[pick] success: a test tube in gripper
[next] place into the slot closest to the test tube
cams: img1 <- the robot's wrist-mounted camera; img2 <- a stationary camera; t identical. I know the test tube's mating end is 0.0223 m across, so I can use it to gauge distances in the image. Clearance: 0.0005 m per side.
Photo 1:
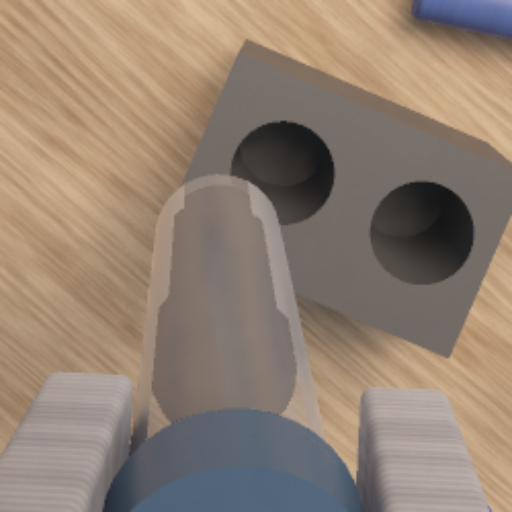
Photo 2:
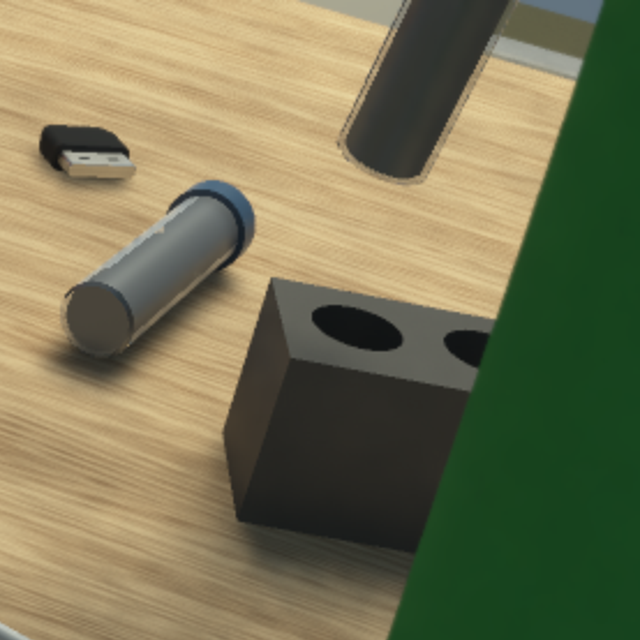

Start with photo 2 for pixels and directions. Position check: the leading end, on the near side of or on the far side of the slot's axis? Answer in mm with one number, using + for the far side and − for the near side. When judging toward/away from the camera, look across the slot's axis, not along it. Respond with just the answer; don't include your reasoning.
-9.0

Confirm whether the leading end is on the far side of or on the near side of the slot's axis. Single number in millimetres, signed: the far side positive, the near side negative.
-9.0

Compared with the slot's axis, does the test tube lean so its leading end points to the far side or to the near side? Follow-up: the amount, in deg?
2 degrees to the far side

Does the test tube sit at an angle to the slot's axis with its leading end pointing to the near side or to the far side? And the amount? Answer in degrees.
2 degrees to the far side

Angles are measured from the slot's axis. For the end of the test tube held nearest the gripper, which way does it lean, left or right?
right

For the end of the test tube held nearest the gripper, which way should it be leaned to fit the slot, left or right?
left
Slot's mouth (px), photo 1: (282, 173)
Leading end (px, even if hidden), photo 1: (217, 232)
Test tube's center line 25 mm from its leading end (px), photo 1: (220, 289)
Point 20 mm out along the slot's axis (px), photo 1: (282, 192)
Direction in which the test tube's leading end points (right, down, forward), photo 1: [-0.07, -0.12, 0.99]
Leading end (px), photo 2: (380, 162)
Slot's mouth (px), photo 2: (357, 327)
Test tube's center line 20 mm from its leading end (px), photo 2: (419, 83)
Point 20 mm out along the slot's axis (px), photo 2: (383, 254)
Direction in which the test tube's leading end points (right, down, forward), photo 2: [-0.29, 0.75, 0.60]
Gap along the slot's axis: 44.4 mm
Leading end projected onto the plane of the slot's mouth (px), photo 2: (322, 332)
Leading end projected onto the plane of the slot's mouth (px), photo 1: (230, 182)

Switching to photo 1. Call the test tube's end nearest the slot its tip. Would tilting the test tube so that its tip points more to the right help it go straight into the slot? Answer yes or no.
yes

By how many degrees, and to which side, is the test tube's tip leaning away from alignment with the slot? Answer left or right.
5 degrees, left
